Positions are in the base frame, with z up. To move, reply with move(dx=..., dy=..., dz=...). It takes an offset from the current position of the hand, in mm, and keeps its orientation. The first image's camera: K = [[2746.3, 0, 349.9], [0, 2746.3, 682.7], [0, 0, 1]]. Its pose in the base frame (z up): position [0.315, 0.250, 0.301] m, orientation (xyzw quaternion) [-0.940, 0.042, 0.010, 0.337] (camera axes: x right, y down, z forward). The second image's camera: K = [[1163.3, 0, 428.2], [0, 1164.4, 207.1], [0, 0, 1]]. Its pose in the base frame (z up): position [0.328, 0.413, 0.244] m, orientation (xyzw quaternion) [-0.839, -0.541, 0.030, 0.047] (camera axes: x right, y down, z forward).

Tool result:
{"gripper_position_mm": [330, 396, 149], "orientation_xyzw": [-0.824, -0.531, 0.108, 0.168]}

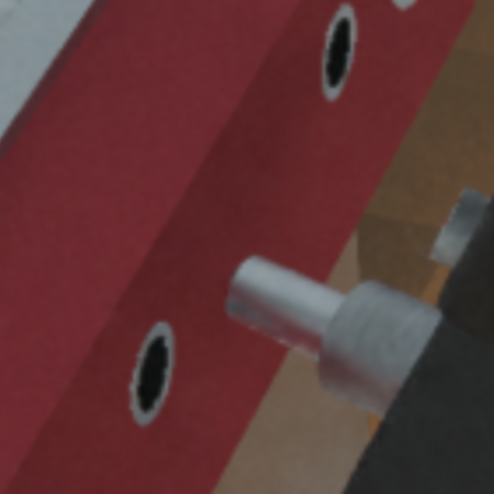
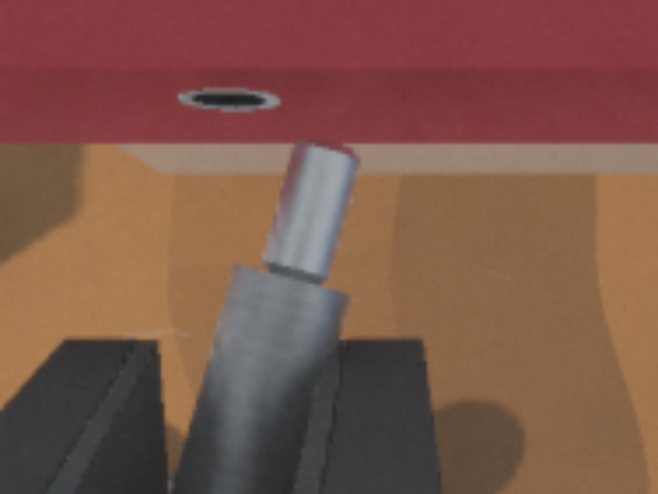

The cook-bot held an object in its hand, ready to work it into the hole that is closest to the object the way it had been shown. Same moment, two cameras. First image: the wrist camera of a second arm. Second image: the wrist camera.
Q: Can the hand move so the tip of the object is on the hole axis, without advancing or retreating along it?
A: move(dx=-4, dy=-8, dz=-3)
